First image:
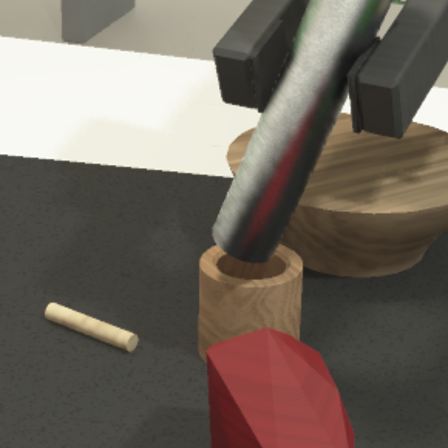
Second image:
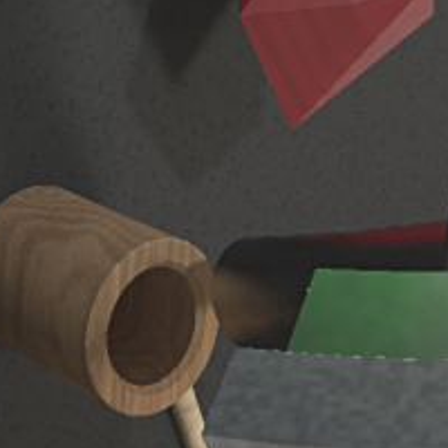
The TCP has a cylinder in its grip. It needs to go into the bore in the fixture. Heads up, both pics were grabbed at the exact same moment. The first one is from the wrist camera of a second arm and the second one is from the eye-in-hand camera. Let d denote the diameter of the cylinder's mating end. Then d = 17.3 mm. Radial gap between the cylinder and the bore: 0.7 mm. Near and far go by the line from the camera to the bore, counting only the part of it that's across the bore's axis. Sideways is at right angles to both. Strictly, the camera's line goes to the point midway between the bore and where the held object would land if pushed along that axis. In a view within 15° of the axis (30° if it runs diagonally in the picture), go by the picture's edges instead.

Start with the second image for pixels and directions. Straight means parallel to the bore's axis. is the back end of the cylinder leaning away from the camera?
no
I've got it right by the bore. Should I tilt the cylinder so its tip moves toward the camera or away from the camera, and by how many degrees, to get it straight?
Tip toward the camera, 16.8°
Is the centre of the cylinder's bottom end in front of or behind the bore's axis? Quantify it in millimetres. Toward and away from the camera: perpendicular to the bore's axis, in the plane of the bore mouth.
Behind, 3.9 mm
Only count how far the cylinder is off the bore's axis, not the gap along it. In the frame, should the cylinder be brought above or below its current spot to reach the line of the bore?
Below
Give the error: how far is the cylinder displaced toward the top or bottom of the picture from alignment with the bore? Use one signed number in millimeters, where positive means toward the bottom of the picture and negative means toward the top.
-10.5 mm
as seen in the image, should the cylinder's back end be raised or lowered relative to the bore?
it should be lowered.
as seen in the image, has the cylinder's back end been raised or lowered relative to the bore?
it's been raised.
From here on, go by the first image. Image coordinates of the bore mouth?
[251, 261]
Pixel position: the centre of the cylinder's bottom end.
[243, 240]
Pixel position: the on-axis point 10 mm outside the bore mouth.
[252, 228]
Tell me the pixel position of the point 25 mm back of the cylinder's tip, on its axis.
[277, 164]
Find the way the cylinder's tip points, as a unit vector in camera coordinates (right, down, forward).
[-0.32, 0.79, 0.52]
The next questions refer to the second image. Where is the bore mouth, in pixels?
[158, 329]
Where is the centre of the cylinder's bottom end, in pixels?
[259, 295]
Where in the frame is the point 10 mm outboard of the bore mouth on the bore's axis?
[211, 353]
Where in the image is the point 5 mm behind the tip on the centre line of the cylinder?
[282, 295]
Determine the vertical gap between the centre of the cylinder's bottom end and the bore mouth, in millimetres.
11.5 mm
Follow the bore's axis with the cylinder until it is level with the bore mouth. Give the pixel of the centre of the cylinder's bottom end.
[198, 271]
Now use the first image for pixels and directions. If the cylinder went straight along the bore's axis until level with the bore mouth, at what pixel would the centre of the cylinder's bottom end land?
[242, 280]
